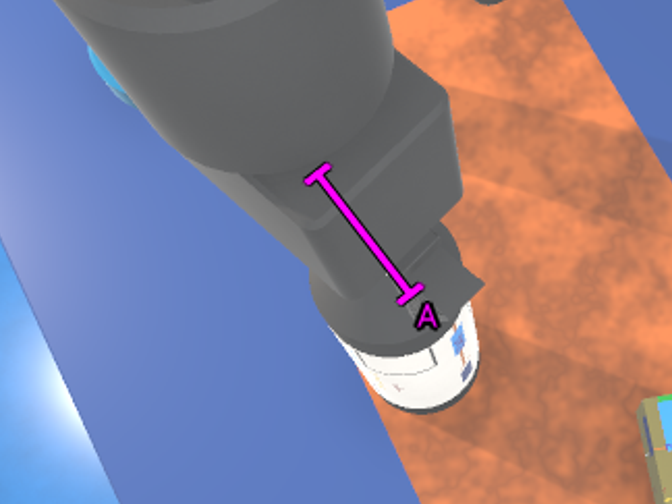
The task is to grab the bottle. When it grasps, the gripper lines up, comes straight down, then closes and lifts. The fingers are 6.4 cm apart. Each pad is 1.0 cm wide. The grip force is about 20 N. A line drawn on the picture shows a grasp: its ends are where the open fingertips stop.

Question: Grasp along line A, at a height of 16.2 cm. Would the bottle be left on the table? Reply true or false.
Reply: false
